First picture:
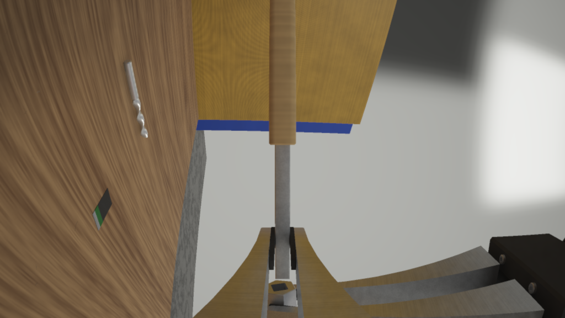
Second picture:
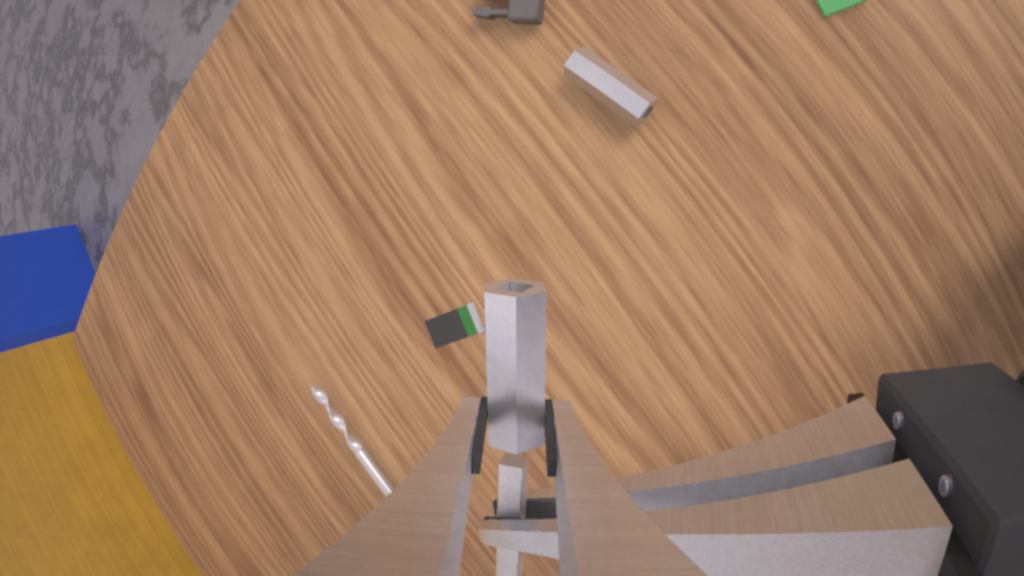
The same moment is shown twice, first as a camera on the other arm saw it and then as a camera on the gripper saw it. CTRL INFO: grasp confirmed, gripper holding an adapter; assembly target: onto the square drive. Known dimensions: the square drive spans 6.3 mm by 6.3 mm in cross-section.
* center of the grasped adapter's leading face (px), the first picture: [279, 287]
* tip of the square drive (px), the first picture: [282, 276]
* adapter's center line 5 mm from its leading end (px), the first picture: [280, 296]
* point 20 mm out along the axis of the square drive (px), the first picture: [282, 313]
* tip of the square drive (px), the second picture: [513, 460]
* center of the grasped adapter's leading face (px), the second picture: [516, 438]
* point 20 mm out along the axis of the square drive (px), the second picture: [516, 388]
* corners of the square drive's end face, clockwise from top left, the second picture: [505, 452], [529, 456], [522, 468], [497, 464]
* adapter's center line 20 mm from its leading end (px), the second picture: [515, 366]
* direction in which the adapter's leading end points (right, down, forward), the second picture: [0.01, 0.96, 0.28]
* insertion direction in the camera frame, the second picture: [-0.03, 0.97, 0.24]
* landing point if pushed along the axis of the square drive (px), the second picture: [515, 457]
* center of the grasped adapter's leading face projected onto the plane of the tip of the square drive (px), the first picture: [279, 276]
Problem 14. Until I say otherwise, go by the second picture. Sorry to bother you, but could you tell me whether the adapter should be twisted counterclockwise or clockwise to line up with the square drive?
Counterclockwise
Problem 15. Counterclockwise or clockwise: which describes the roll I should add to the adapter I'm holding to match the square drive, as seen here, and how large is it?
Counterclockwise, 13°.
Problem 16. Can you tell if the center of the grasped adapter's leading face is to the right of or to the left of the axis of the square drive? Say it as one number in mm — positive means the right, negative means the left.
0.4
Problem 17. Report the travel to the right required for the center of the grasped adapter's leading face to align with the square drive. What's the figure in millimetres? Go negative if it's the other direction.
-0.4
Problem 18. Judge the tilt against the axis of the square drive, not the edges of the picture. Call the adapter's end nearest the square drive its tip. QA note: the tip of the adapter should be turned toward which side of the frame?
Left
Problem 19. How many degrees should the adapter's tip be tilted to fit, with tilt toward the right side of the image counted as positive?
-2°
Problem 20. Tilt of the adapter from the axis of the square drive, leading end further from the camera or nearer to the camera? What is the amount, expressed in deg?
2 degrees further
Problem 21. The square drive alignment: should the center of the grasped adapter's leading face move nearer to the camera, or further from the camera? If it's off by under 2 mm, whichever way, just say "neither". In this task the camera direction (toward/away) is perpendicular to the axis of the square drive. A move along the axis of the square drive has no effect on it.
neither
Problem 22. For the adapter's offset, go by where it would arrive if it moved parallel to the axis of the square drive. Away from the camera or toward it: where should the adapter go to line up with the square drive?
Toward it
